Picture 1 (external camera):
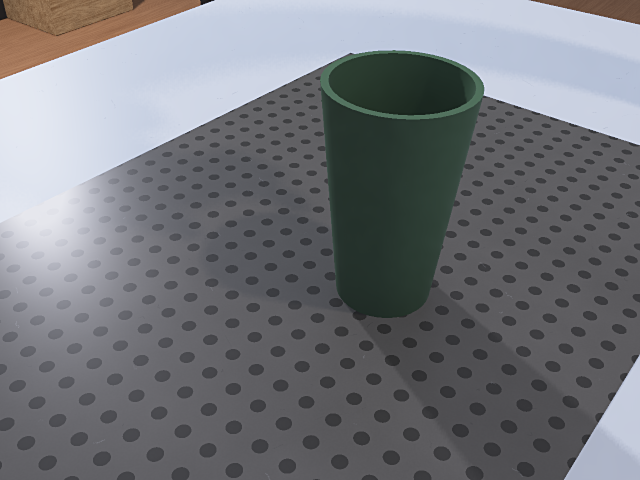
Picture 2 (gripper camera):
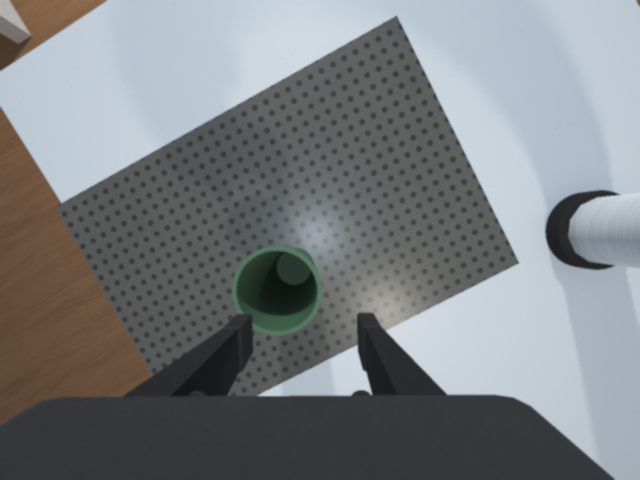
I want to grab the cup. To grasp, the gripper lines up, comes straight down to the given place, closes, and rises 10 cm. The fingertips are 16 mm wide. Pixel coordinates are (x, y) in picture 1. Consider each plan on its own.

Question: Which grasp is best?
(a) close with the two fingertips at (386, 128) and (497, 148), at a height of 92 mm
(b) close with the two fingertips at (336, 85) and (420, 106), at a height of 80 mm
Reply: (a)

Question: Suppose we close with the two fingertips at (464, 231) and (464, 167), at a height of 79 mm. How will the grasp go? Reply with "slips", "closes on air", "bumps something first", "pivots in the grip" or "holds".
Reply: bumps something first

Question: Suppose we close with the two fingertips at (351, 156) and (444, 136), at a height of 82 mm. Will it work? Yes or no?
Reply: No

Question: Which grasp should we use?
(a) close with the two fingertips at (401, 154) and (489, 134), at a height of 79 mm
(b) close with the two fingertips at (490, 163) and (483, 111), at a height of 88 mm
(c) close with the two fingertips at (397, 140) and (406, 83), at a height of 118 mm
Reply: (a)
